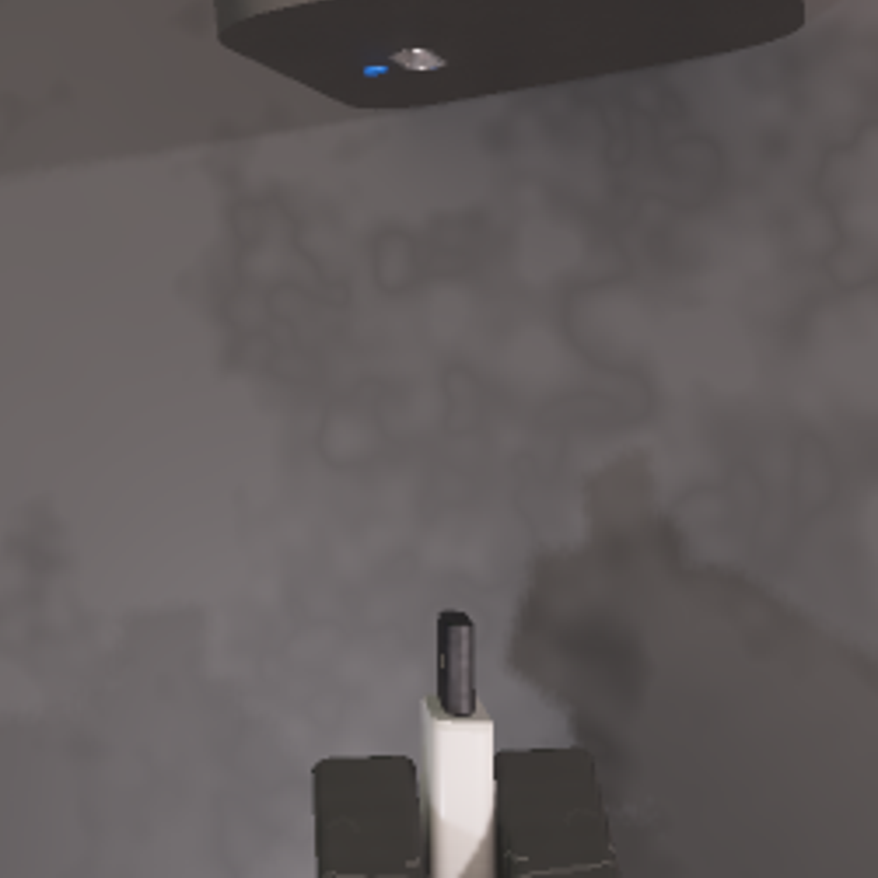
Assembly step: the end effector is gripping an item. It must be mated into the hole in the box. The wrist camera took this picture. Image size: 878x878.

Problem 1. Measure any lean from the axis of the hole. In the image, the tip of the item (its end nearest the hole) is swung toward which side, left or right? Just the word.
right
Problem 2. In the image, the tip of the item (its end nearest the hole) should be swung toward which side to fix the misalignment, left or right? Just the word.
left
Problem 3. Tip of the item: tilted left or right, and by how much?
Right by 8°
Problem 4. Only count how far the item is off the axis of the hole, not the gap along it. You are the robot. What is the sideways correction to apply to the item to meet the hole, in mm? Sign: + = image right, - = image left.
+3.5 mm
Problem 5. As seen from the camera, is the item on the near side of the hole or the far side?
near
